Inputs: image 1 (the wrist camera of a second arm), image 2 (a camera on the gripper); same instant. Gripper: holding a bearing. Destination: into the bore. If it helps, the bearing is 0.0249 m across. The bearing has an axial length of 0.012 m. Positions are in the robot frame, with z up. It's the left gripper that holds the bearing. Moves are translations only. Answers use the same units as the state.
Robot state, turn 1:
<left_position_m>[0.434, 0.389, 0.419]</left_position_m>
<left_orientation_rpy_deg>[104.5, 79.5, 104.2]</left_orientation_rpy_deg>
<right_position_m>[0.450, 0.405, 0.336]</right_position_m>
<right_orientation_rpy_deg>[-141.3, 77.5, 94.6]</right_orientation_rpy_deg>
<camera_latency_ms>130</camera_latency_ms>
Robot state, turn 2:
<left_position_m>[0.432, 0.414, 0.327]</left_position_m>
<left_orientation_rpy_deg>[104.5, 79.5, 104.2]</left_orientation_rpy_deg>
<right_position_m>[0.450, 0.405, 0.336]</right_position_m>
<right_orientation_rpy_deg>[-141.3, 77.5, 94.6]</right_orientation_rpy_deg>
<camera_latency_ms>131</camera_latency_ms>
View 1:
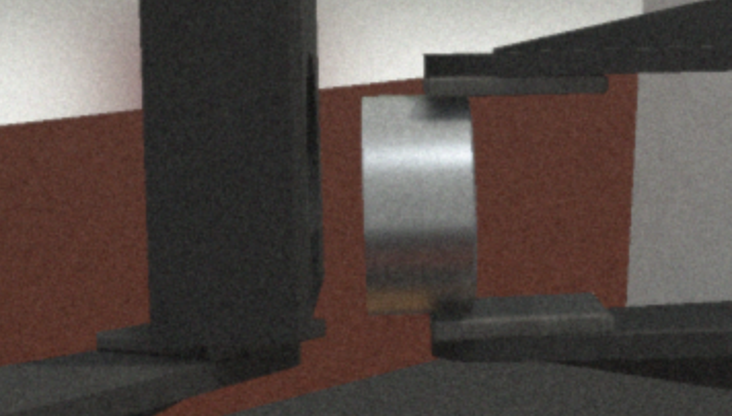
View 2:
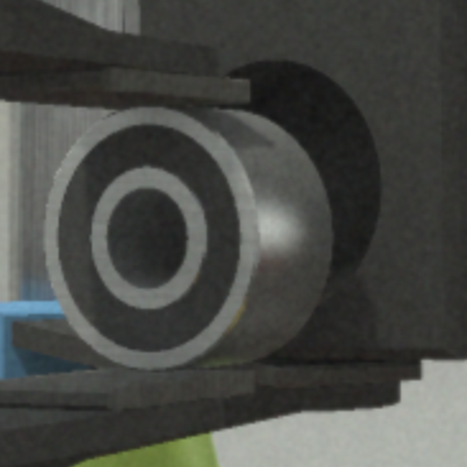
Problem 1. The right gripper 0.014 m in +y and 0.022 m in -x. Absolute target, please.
[0.428, 0.419, 0.336]
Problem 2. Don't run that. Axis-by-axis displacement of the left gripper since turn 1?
[-0.002, 0.025, -0.092]
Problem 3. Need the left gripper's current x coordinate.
0.432
